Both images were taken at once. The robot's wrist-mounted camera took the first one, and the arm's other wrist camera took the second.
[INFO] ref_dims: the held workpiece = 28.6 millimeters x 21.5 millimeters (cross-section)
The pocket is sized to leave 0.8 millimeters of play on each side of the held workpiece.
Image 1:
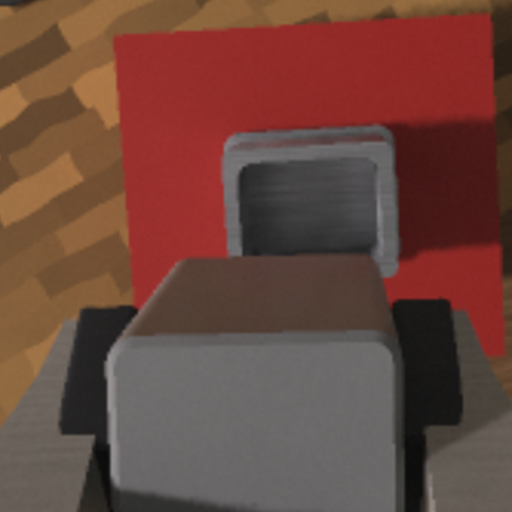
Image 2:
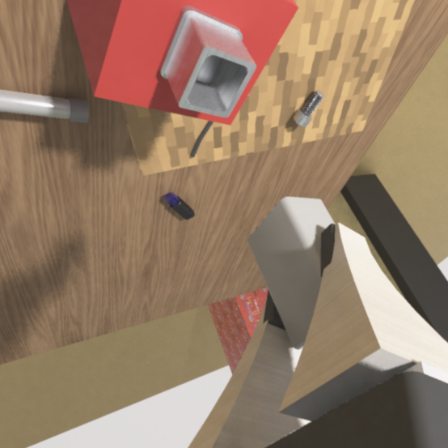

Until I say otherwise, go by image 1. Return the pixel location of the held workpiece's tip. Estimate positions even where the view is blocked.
x=277, y=332
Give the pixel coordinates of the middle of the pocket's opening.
x=310, y=214
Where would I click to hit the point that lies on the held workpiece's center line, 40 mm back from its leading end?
x=260, y=423
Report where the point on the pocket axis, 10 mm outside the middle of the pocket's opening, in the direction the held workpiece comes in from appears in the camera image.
x=309, y=220
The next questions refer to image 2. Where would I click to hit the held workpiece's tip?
x=283, y=219
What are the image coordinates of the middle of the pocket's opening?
x=217, y=85
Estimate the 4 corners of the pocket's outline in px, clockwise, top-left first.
x=208, y=52, x=250, y=68, x=225, y=113, x=185, y=103
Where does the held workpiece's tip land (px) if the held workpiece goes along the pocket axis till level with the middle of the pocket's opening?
x=212, y=77
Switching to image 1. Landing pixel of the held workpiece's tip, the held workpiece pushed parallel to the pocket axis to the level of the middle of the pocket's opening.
x=295, y=236
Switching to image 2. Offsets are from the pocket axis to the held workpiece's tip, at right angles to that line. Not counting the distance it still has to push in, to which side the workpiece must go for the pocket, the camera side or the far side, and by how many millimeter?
To the far side, 6 mm.
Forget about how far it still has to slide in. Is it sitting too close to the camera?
Yes
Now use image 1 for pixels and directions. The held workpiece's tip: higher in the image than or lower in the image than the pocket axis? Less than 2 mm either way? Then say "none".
lower
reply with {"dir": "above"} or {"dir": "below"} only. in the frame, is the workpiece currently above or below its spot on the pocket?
{"dir": "below"}
